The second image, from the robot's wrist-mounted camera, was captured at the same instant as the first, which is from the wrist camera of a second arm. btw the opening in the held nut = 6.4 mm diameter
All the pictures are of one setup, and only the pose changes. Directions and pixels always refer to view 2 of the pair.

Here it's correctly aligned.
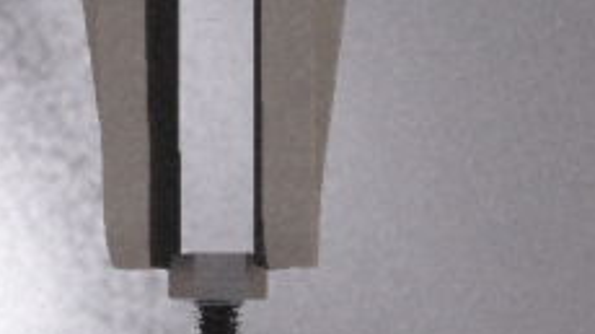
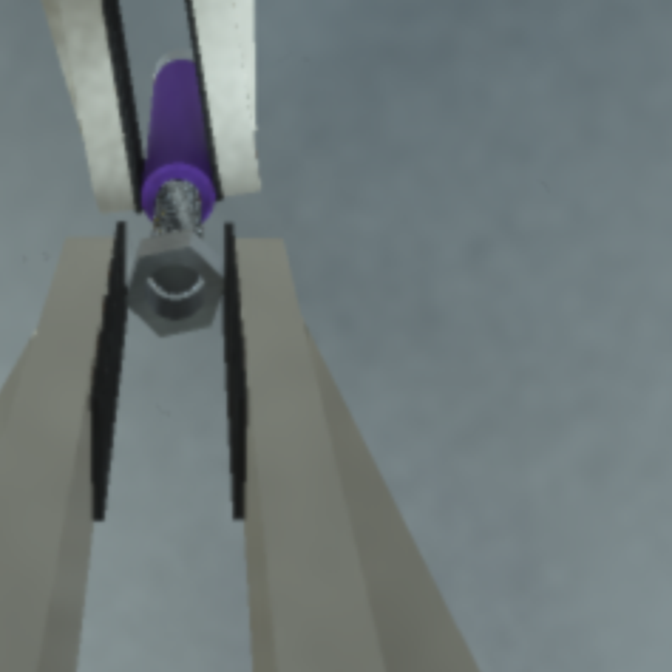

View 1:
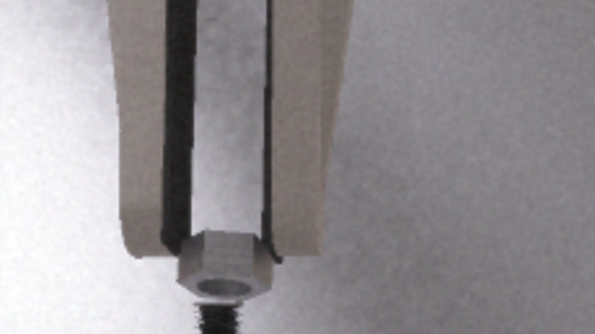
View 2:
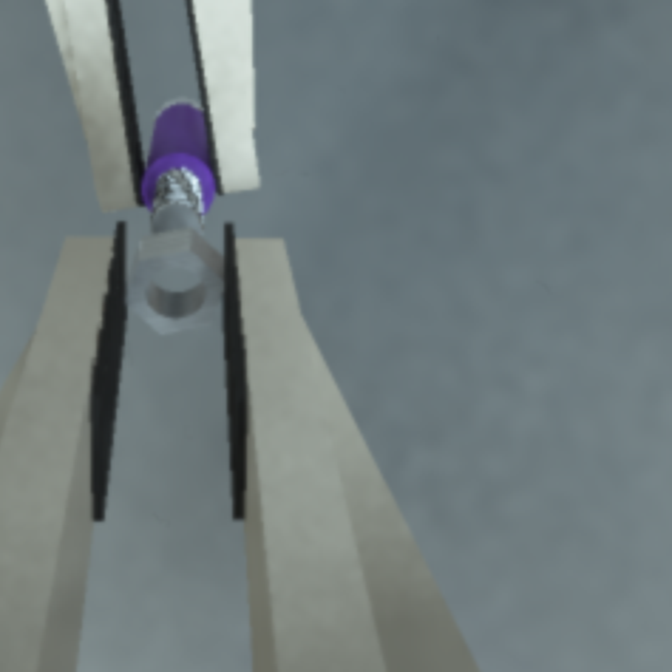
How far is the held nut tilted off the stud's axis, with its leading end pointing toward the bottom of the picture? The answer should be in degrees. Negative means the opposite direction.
-17.5

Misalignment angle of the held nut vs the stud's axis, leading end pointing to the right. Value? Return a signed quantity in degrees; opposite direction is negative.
+0.8
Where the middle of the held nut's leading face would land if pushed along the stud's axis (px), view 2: [176, 263]

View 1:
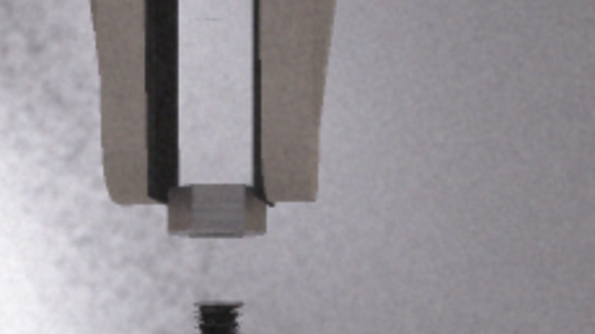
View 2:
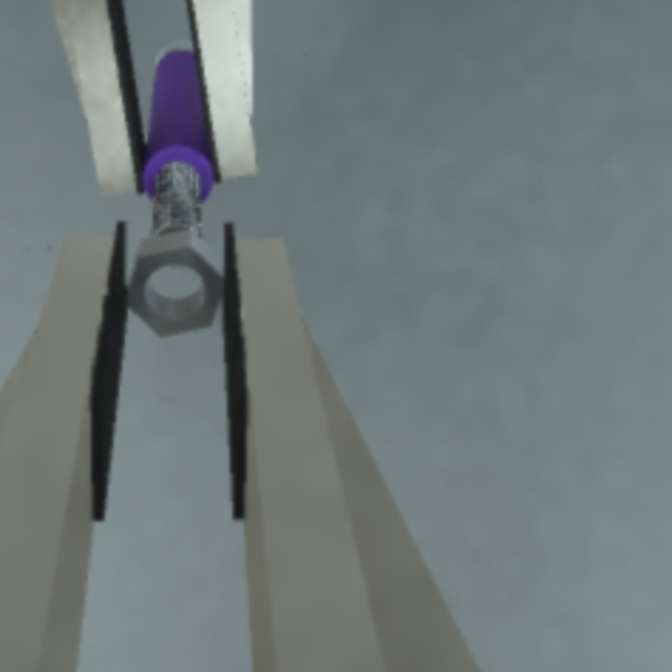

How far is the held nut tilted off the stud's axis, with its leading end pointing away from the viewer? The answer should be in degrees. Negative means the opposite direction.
0.0

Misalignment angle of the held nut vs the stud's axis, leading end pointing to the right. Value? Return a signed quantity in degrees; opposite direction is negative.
+0.1
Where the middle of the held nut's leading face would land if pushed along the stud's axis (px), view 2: [176, 245]

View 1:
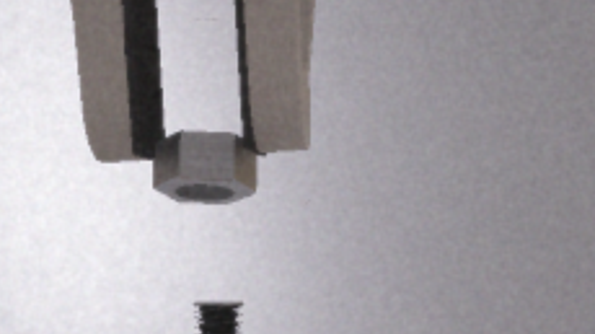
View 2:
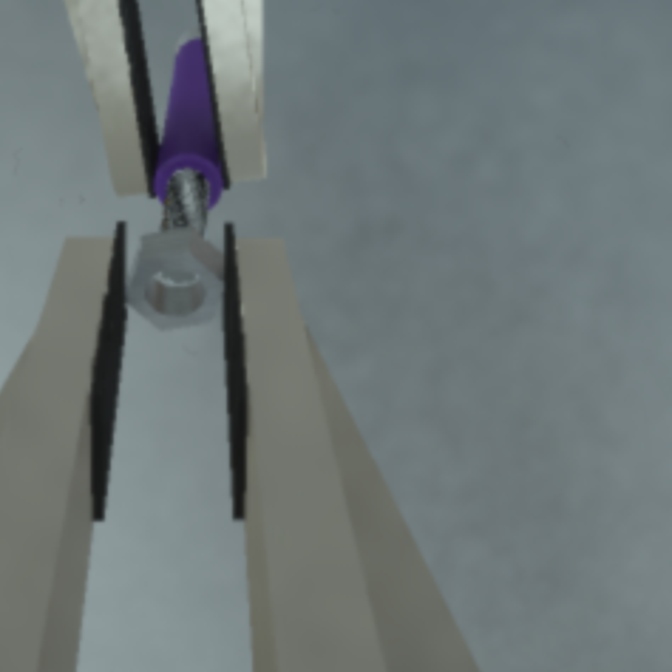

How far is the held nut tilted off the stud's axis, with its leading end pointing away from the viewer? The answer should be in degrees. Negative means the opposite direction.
-9.5
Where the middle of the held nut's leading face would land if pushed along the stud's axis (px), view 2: [182, 217]
